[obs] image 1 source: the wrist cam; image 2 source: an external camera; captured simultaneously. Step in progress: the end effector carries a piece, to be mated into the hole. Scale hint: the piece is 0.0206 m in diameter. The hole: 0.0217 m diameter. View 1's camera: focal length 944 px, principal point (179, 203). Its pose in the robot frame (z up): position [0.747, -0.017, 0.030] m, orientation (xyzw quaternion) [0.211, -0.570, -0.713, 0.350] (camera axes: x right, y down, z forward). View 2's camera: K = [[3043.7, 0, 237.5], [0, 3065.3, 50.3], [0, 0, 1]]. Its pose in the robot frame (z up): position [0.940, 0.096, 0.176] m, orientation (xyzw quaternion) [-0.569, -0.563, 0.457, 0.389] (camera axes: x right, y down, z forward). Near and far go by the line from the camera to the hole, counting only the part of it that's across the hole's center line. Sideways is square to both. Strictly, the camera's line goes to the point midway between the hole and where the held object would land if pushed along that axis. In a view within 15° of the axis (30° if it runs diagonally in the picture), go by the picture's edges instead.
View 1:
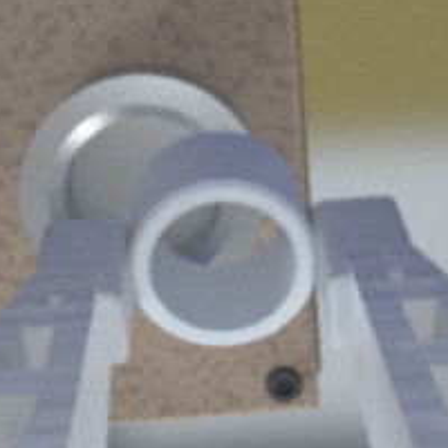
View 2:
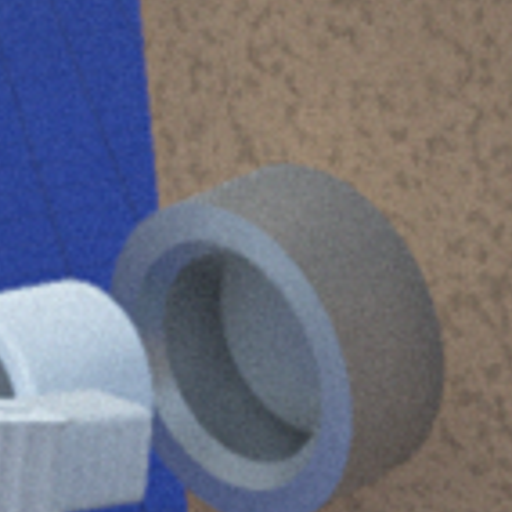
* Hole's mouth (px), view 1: (142, 198)
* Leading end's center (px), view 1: (216, 208)
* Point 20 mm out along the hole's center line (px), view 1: (132, 244)
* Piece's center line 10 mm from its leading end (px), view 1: (220, 246)
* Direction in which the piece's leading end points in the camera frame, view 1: [-0.01, -0.43, 0.90]
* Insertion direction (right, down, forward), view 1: [0.02, -0.27, 0.96]
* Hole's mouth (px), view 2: (226, 365)
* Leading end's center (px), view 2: (80, 385)
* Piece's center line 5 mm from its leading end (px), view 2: (42, 394)
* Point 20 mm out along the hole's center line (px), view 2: (79, 435)
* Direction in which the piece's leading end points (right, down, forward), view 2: [0.70, -0.09, 0.71]
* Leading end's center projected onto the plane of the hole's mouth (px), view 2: (156, 351)
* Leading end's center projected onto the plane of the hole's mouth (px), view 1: (215, 187)
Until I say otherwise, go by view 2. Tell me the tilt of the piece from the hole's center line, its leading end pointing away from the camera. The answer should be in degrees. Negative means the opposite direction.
4
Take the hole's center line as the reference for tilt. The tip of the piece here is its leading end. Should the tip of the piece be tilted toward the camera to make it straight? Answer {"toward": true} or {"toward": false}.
{"toward": true}
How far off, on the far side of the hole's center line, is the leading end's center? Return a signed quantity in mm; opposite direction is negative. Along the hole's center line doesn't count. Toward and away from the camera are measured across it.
9
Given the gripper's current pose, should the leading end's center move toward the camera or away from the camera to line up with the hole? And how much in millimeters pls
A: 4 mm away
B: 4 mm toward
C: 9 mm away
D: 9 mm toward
D
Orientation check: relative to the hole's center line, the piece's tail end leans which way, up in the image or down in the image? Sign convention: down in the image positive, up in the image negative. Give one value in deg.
-9
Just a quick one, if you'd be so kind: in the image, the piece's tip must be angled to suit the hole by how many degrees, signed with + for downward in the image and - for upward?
-9°
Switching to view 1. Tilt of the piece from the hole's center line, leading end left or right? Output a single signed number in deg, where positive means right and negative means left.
-2
